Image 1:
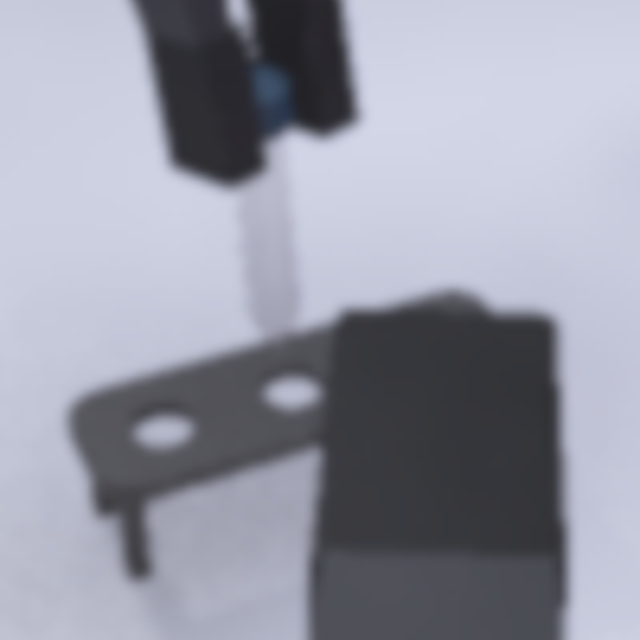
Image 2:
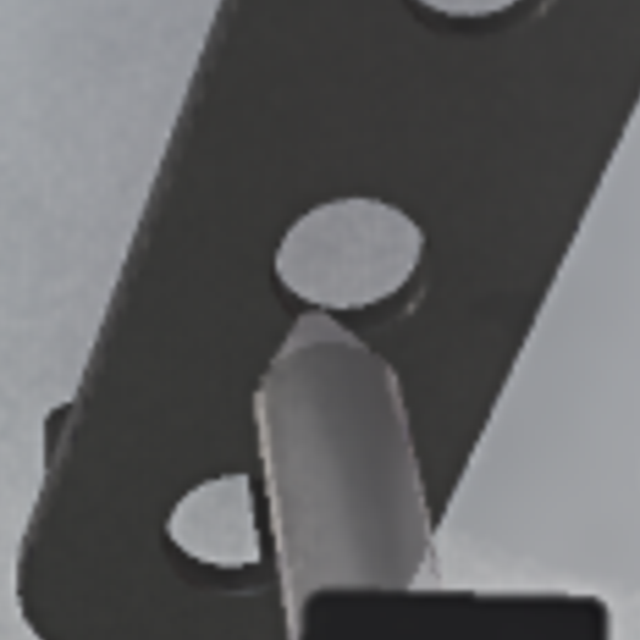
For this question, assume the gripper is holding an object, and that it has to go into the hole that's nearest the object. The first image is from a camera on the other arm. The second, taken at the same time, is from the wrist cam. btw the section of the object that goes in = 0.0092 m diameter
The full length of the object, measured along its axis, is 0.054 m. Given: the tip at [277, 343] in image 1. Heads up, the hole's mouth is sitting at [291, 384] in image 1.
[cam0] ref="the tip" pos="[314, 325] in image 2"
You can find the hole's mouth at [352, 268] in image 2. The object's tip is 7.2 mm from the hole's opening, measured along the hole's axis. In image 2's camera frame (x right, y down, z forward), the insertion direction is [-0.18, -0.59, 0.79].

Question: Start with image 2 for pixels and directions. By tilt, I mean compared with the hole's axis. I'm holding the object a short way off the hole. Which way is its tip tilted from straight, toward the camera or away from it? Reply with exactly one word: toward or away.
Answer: toward
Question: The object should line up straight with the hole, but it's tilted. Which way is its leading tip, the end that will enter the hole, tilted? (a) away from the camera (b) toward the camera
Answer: b
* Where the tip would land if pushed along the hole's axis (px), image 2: [302, 269]
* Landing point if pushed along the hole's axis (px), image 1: [279, 375]
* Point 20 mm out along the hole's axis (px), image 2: [390, 433]
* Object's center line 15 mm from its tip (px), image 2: [340, 465]
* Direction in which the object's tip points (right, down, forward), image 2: [-0.18, -0.63, 0.75]
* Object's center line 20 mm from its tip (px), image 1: [268, 254]
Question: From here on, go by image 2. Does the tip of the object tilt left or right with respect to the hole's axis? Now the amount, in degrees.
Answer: Right, 1°
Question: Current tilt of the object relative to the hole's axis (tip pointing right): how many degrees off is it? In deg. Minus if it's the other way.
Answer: 1
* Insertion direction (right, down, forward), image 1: [-0.04, 0.81, 0.59]
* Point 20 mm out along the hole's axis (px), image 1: [288, 294]
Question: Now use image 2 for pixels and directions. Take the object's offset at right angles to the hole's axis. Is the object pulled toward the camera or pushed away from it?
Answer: pulled
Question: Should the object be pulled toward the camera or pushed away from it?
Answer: pushed
